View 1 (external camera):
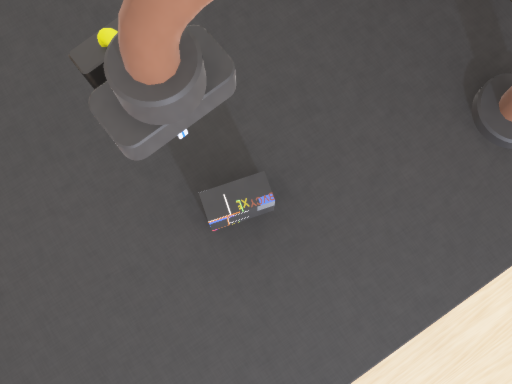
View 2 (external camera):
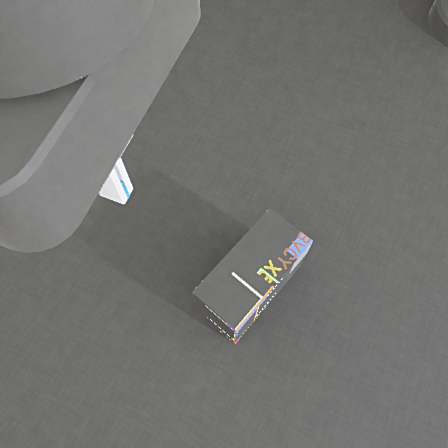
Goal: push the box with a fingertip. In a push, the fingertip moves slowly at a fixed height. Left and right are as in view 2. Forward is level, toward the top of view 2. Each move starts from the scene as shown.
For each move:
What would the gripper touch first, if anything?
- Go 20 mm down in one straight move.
Nothing
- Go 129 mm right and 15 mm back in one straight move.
Nothing
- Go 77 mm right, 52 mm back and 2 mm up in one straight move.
Nothing
